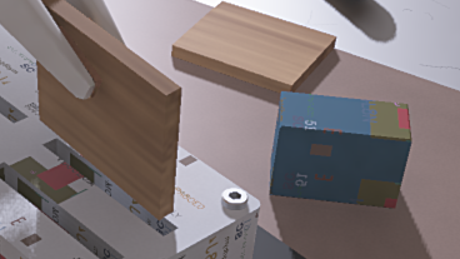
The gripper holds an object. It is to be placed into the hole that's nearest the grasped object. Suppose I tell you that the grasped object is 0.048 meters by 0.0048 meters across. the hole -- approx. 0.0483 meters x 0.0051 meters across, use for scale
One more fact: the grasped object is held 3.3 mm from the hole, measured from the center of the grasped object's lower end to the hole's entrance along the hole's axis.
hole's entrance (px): [107, 184]
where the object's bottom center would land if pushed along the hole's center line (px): [103, 174]
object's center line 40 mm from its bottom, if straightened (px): [109, 28]
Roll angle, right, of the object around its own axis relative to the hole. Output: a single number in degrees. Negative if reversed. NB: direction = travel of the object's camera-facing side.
0
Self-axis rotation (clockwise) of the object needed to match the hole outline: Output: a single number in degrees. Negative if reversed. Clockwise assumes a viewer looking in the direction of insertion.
0
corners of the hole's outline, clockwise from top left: [41, 144], [56, 137], [178, 228], [163, 236]
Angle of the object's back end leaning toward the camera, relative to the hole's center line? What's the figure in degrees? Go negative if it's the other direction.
8
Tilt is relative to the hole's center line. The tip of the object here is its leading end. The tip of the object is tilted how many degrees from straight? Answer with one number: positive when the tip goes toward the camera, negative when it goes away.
-8°
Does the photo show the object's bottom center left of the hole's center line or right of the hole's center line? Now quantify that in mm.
left, 1 mm
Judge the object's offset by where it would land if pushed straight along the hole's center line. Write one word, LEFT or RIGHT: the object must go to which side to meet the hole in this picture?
RIGHT
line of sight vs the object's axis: 46 deg
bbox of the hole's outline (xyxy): [41, 137, 178, 236]
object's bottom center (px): [103, 164]
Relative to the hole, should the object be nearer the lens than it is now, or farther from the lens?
Nearer
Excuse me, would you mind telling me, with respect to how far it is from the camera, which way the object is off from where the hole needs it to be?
Too far from the camera
